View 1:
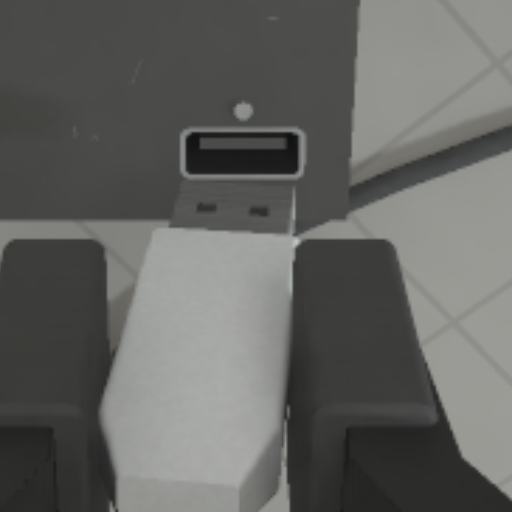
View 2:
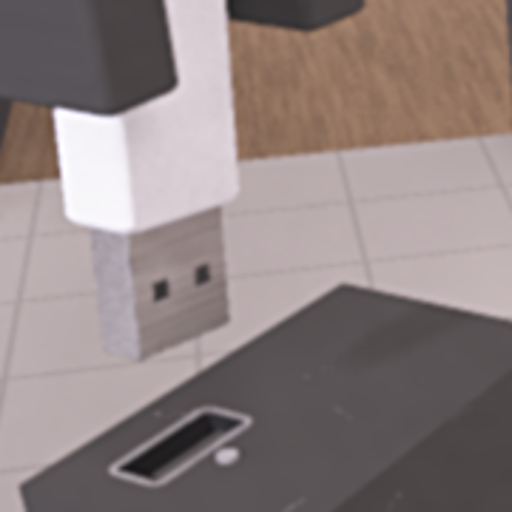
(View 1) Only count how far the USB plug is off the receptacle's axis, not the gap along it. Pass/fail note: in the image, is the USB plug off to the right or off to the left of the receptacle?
Off to the left
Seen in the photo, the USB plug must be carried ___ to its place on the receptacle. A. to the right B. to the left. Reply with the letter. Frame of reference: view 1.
A
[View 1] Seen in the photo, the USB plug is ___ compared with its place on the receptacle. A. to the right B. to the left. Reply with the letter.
B
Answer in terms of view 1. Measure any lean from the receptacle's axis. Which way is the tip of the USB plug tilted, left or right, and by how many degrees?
Right, 7 degrees
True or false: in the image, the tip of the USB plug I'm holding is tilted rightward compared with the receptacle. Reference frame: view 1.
True
